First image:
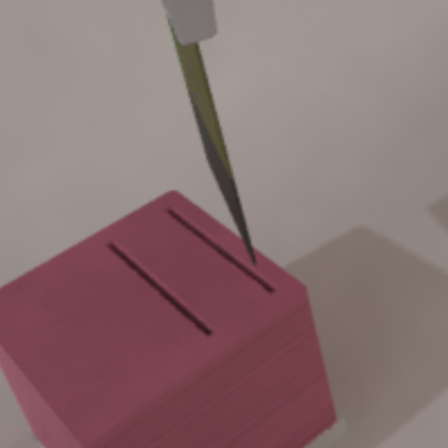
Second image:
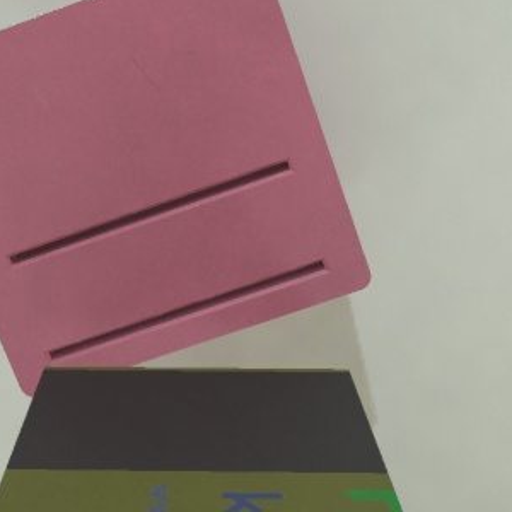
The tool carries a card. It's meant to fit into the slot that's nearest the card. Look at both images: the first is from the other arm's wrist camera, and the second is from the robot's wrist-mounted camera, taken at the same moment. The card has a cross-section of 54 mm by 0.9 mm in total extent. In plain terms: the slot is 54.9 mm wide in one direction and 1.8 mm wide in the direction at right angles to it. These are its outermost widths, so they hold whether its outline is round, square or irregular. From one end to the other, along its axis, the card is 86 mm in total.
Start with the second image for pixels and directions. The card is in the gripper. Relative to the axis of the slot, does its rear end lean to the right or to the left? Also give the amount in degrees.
0°
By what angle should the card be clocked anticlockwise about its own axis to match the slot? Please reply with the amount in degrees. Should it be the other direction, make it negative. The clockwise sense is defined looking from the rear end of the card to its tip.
20
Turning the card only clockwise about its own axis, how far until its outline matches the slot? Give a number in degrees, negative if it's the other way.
-20
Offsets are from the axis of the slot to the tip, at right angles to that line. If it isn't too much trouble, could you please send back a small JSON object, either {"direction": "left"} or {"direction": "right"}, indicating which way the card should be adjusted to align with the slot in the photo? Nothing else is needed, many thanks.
{"direction": "left"}
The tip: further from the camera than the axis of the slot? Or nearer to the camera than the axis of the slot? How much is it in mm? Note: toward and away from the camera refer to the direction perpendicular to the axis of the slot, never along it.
6.5 mm further
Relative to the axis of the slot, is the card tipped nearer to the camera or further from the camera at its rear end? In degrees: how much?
0°
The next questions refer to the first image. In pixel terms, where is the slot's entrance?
(217, 246)
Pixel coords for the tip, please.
(230, 210)
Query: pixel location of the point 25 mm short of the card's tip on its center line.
(210, 138)
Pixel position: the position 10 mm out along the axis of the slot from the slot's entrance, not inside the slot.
(209, 219)
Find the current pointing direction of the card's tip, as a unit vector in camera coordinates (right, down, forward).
[0.13, 0.83, 0.54]
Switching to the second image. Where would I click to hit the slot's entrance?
(185, 312)
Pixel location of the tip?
(196, 369)
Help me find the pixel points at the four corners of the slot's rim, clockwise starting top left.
(50, 353), (319, 262), (322, 271), (54, 361)
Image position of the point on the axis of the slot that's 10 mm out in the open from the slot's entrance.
(184, 337)
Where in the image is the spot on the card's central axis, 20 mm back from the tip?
(196, 436)
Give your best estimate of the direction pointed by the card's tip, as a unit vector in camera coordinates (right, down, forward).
[0.01, -0.17, 0.99]
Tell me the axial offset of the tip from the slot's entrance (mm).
9.0
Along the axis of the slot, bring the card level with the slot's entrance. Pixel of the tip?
(196, 345)
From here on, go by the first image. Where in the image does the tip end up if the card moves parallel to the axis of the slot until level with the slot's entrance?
(237, 234)
